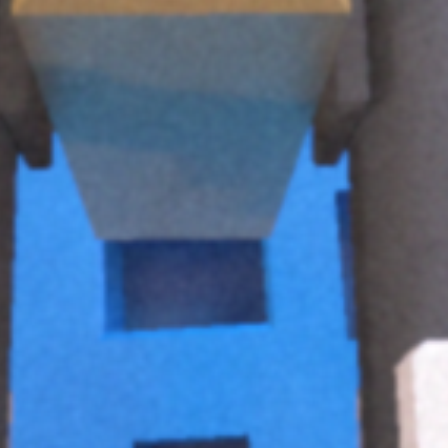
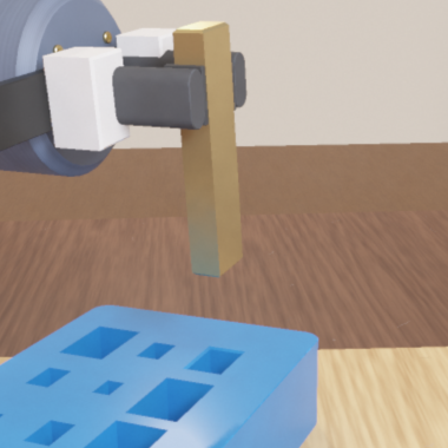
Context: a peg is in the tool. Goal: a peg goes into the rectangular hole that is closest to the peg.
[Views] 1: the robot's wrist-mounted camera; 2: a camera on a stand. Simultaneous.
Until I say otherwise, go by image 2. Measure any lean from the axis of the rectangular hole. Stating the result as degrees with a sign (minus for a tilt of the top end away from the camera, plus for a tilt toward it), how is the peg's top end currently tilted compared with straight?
+5°
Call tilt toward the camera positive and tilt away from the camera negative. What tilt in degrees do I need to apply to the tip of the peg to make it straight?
+5°
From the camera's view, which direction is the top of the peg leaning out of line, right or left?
Left
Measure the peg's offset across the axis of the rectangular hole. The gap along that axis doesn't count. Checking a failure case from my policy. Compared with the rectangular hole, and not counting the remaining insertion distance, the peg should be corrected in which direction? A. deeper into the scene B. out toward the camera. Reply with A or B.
A
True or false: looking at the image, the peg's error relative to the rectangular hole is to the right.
True
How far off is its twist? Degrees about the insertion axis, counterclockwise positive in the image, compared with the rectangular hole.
-2
